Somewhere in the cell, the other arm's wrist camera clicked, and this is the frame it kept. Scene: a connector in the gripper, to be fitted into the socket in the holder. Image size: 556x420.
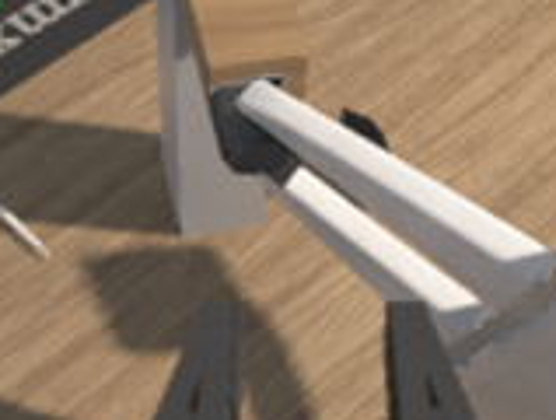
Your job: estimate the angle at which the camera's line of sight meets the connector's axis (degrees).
28 degrees

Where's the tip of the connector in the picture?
(235, 86)

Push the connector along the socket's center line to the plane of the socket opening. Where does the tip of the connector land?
(234, 83)

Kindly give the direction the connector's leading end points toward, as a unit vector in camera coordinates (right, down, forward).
[-0.20, -0.57, 0.79]

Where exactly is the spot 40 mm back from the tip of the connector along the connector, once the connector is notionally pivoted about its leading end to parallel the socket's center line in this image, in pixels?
(266, 199)

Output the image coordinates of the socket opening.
(258, 83)

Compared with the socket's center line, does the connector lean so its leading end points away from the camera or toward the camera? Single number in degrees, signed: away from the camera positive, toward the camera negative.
21

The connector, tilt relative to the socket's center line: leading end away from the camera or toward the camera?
away

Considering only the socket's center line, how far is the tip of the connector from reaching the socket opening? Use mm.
1 mm

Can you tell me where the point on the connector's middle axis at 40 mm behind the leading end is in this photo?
(257, 158)

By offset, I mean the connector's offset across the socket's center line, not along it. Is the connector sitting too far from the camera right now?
No

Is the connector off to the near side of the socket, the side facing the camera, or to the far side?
near
